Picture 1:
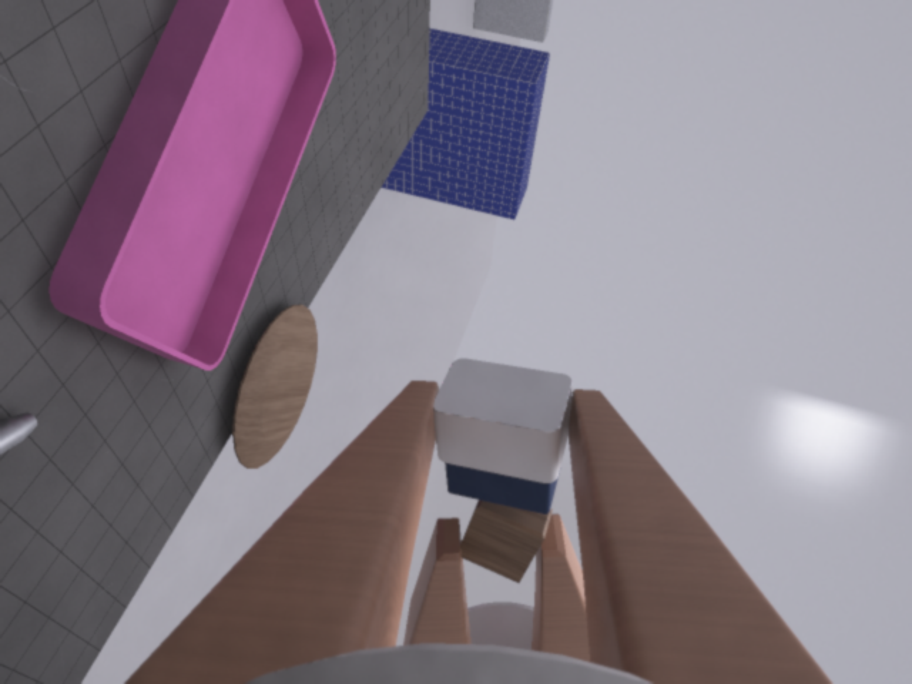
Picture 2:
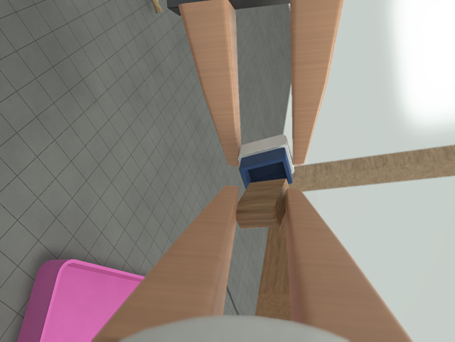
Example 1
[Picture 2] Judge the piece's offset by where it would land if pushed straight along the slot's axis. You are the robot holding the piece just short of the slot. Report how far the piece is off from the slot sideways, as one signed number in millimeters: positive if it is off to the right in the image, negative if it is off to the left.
+3 mm
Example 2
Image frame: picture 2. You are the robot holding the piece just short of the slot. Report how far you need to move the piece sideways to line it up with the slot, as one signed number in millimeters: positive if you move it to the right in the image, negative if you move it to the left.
-3 mm
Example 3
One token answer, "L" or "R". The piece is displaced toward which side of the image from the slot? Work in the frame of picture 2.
R
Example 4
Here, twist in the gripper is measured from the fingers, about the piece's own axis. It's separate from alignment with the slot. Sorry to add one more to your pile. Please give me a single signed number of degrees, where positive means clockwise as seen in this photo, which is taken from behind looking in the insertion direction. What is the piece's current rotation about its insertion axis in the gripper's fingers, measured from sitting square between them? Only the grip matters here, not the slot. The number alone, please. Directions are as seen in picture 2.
-20
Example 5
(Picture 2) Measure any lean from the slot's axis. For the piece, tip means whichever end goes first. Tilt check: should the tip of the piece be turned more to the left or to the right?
left
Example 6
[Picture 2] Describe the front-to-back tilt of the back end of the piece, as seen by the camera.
Leaning away from the camera
